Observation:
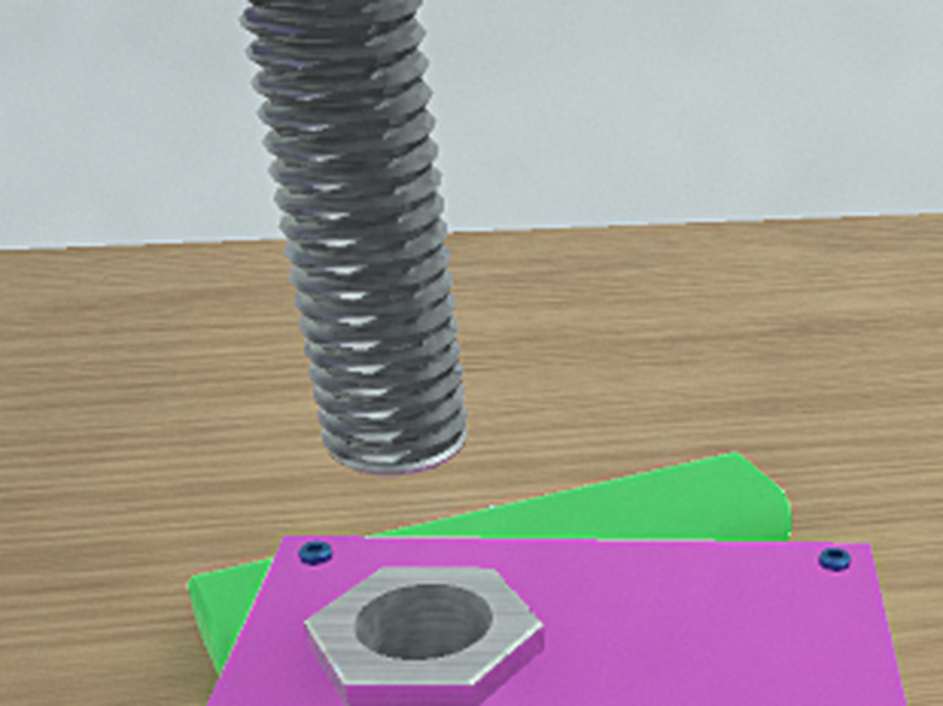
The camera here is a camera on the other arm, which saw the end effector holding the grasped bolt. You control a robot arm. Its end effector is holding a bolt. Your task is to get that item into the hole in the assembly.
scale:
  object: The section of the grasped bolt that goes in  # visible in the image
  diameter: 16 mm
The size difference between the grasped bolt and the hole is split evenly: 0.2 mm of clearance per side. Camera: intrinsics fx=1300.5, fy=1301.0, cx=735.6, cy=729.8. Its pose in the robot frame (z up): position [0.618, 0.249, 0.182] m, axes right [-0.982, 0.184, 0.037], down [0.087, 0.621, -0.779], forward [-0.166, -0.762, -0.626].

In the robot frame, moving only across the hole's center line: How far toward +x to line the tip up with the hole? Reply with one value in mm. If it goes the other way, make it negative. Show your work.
Move to the right ≈ 0.2 mm, along [-1.00, -0.07, 0.00]
Move away from the viewer ≈ -1.6 mm, along [0.07, -1.00, 0.00]
x: 0.2 × -1.0 + -1.6 × 0.07 = -0.3 mm
=> -0.3

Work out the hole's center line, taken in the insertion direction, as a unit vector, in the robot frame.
[0.00, 0.00, -1.00]

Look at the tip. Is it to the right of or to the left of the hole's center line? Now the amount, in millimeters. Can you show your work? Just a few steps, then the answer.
Tip at (397, 440), hole at (423, 620)
Gap along the axis ≈ 22.8 mm
Pushed straight in, it lands at (421, 613)
Its miss has a component of 1.6 px to the left
Scale that way ≈ 8.49 px/mm
Offset = 1.6 / 8.49 = 0.2 mm
=> Left, 0.2 mm

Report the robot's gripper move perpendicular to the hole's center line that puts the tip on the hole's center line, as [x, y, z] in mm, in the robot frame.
[-0.3, 1.6, 0.0]

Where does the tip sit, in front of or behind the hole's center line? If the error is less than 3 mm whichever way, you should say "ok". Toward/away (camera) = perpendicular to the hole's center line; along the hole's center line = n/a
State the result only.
ok

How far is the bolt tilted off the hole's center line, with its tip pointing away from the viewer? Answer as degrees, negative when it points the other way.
4

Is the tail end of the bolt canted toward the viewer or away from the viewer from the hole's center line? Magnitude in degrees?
Toward, 4°

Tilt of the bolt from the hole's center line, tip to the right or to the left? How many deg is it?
Right, 1°
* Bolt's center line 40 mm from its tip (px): (337, 45)
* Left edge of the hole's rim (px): (353, 628)
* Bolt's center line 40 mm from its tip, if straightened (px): (342, 37)
